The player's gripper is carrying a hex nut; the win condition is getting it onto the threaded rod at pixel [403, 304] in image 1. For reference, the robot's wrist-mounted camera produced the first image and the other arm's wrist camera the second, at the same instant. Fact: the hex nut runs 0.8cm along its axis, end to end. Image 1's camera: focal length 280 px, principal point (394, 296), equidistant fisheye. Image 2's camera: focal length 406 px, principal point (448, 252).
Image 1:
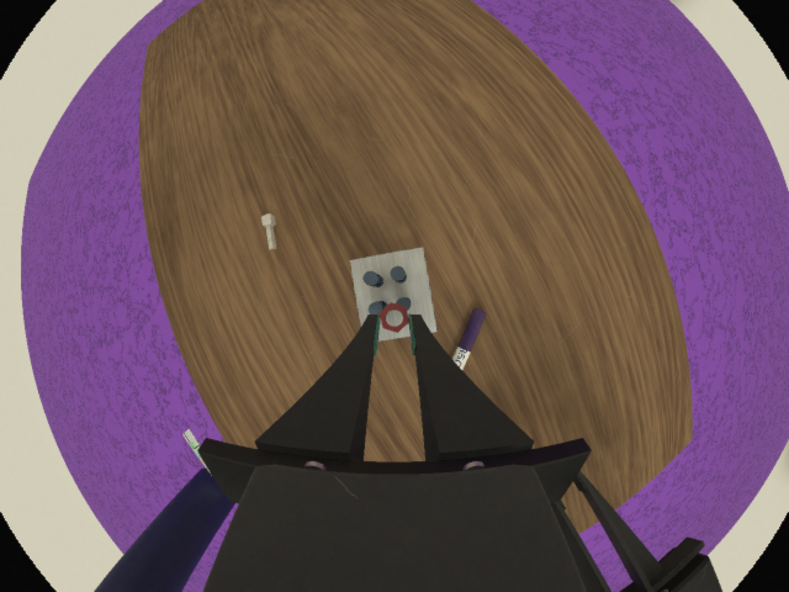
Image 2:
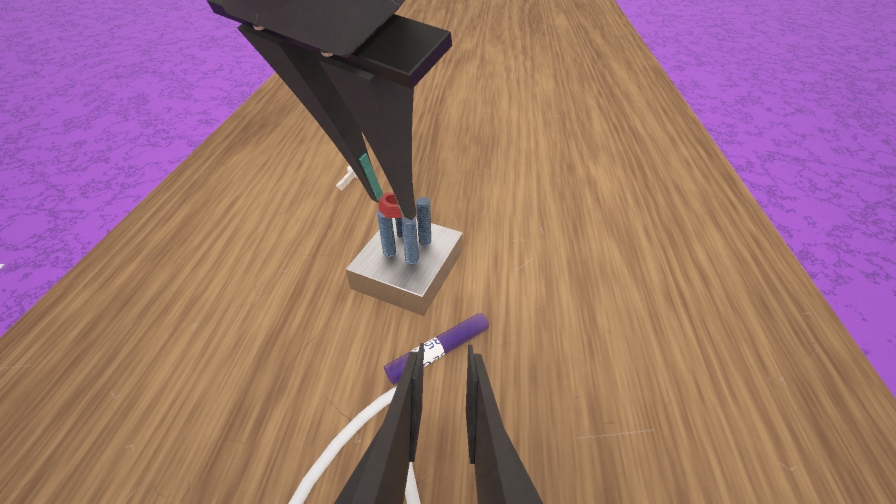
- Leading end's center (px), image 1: (394, 318)
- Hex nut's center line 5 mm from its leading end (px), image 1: (394, 317)
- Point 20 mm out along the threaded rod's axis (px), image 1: (401, 305)
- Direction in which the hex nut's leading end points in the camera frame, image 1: [0.01, 0.15, 0.99]
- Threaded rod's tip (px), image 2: (408, 219)
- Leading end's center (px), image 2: (393, 210)
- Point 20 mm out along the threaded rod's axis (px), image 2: (406, 194)
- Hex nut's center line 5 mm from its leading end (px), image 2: (393, 204)
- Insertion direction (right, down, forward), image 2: [0.00, 0.71, 0.71]
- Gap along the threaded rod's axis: 10.0 mm
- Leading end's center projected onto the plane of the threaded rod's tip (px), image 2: (394, 223)
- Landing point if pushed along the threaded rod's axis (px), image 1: (395, 317)
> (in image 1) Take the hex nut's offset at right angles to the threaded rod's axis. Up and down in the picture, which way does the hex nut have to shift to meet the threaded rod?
Up
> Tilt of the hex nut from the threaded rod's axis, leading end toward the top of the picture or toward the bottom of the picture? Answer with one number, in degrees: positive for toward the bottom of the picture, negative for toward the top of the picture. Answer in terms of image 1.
8
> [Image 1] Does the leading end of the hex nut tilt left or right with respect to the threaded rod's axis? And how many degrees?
4° left
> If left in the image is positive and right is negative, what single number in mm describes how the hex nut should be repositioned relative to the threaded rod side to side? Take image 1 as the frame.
-4.9 mm
